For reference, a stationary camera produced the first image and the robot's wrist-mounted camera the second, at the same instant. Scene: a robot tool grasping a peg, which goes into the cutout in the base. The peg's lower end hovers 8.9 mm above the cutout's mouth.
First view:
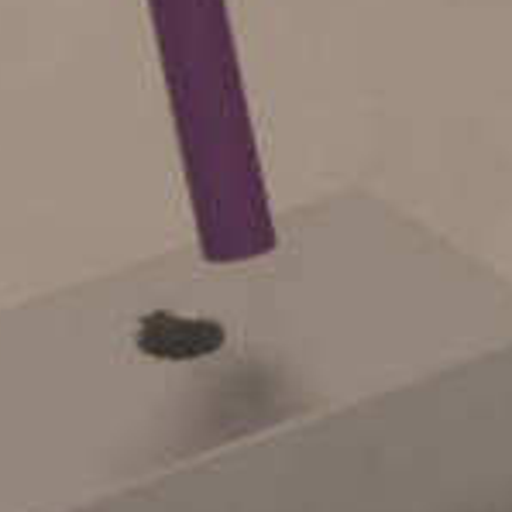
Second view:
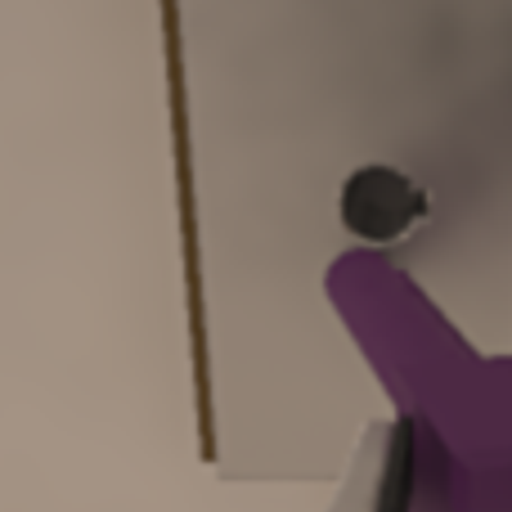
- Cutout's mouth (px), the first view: (180, 336)
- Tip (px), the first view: (240, 251)
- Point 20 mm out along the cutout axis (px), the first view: (168, 176)
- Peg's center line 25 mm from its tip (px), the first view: (193, 34)
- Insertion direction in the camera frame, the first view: [0.10, 0.93, 0.35]
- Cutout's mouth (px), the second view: (378, 205)
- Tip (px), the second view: (359, 282)
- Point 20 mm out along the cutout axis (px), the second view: (360, 240)
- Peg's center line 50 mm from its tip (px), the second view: (468, 431)
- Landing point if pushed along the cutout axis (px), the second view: (367, 264)
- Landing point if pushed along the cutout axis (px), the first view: (245, 322)
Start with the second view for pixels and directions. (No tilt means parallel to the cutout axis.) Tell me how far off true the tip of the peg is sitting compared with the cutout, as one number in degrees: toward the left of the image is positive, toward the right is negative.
17°
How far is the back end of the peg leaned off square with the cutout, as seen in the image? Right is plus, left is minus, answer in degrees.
17°
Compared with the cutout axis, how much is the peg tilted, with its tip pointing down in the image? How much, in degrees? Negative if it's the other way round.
-1
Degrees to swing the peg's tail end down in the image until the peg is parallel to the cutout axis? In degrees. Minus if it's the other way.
-1
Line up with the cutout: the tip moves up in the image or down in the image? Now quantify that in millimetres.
Up, 7.5 mm
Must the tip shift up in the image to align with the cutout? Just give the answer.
Yes
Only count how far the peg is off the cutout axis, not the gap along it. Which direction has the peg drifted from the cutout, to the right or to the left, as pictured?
It has drifted to the left.
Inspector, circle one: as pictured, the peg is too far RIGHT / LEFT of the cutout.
Left
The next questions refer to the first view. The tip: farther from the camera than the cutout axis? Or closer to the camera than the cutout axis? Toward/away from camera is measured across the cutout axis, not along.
Farther
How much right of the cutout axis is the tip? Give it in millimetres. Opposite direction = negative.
+7.3
